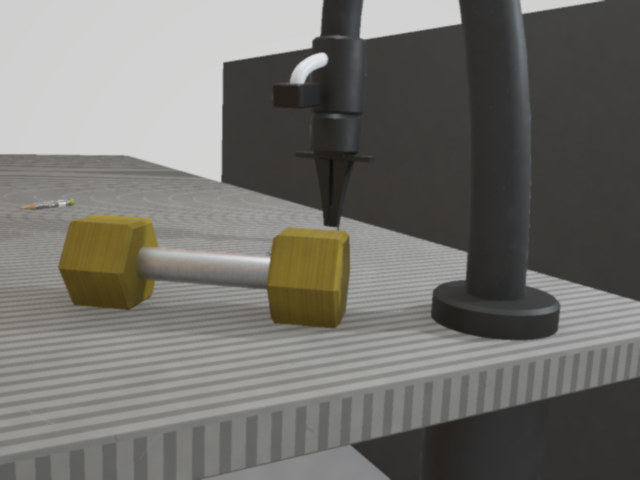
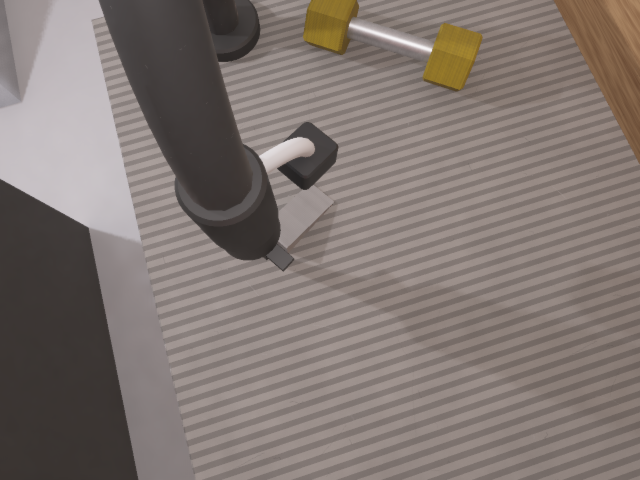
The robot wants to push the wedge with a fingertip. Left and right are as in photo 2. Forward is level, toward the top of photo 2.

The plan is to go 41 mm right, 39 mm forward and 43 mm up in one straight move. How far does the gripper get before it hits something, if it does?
About 21 mm
